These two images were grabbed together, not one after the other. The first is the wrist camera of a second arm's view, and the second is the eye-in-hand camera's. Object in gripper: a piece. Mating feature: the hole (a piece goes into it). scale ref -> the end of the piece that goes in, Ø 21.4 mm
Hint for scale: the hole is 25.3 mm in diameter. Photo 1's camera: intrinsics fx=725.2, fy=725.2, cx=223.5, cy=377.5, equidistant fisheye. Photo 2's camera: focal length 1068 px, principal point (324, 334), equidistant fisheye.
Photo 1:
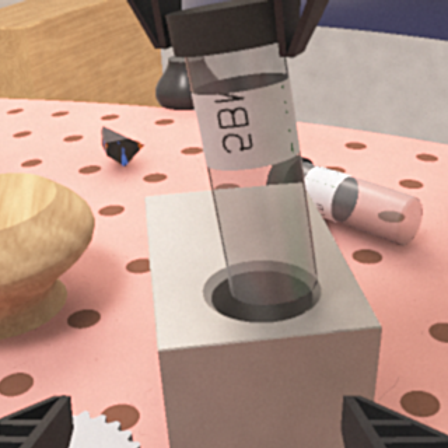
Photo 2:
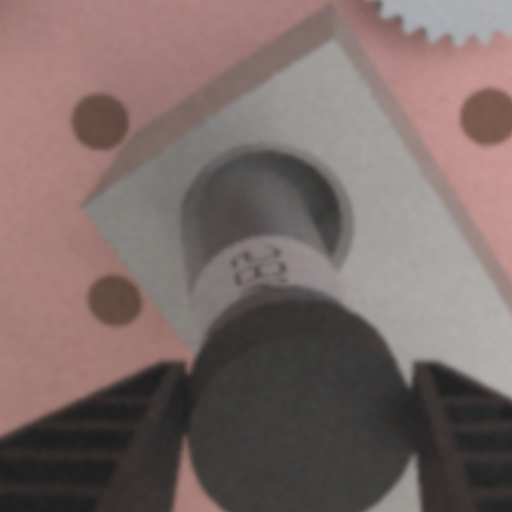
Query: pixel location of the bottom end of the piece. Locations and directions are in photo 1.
(274, 287)
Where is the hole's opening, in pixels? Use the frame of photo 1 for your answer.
(262, 289)
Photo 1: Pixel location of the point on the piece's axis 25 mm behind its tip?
(258, 190)
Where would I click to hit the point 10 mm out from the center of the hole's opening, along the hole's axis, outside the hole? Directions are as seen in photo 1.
(261, 253)
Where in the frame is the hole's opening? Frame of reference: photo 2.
(266, 226)
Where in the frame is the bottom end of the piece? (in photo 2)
(244, 226)
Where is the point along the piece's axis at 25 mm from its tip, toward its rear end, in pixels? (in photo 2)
(260, 284)
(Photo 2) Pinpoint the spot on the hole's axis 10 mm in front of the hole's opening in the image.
(263, 246)
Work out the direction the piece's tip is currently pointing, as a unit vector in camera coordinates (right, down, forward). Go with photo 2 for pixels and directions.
[-0.16, -0.43, 0.89]
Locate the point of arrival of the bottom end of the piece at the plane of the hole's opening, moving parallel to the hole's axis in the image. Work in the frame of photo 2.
(244, 222)
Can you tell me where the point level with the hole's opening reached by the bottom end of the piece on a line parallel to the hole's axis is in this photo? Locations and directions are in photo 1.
(274, 293)
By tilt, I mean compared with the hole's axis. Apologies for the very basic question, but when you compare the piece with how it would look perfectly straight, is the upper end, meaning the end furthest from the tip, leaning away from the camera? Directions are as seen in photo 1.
Yes
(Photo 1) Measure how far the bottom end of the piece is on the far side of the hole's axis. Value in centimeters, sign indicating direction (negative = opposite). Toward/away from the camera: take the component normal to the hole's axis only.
-0.20
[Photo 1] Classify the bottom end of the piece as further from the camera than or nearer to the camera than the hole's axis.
nearer
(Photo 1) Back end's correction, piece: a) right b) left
a
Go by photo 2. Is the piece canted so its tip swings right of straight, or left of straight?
Left
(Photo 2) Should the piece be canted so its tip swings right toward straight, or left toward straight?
Right
